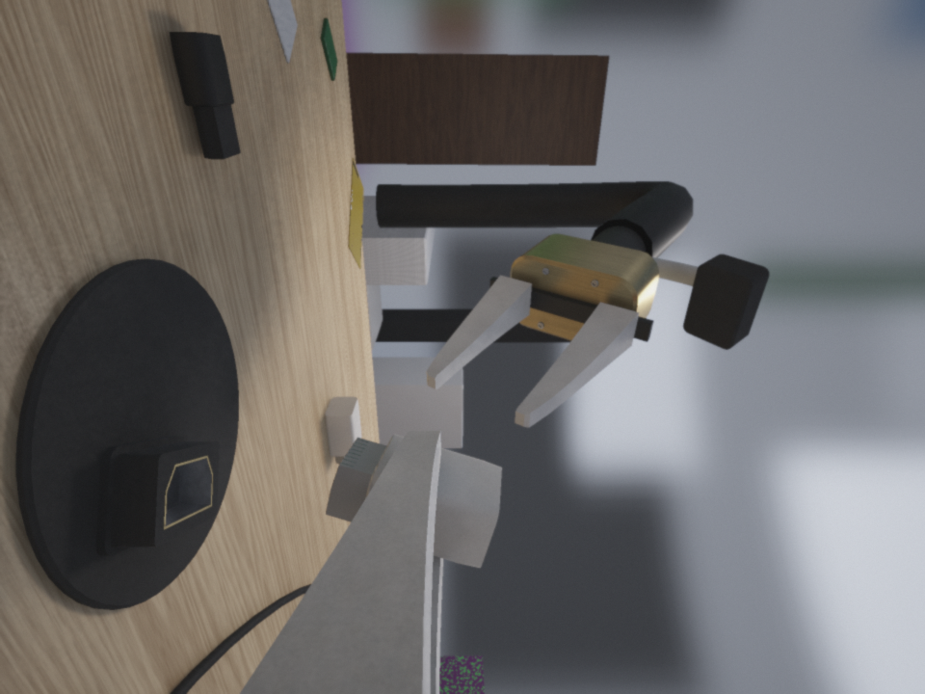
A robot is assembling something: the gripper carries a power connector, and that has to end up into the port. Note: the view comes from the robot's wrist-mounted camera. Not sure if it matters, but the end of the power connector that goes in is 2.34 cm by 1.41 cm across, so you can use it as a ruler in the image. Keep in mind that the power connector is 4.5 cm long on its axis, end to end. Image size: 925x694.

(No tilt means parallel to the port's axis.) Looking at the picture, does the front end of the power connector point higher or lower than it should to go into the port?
higher
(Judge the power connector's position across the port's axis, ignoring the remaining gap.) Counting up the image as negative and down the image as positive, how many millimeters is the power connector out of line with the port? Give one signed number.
-4.8 mm
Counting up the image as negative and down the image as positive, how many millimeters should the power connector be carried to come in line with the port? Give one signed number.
+4.8 mm
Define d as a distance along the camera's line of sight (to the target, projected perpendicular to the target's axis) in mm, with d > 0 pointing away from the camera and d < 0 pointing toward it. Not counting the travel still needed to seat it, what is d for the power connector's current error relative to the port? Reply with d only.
1.7
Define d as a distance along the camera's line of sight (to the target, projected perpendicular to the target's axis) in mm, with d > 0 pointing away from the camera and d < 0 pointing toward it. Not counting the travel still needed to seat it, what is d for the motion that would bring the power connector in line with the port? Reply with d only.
-1.7
